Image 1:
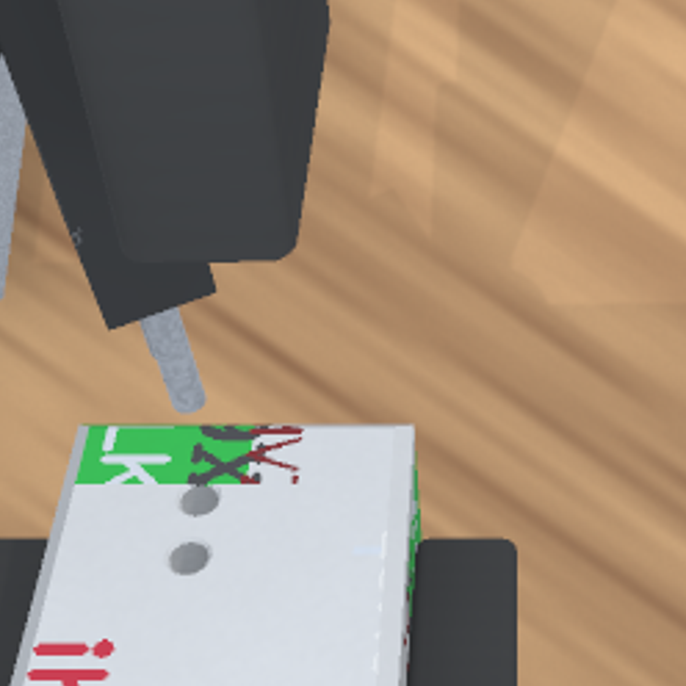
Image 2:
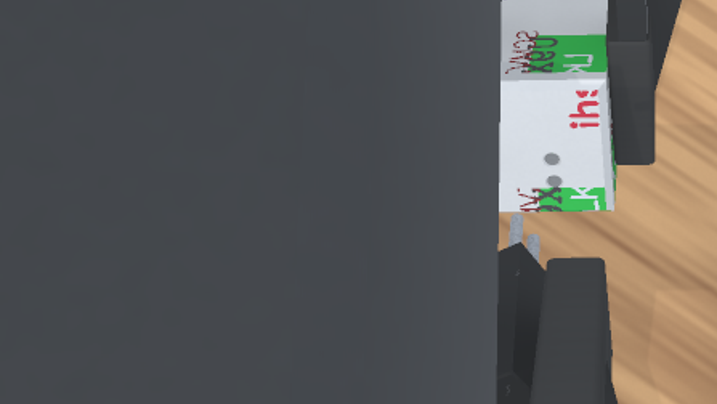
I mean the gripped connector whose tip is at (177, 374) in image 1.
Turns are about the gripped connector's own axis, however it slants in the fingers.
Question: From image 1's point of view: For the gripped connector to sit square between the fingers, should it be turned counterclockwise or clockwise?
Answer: clockwise
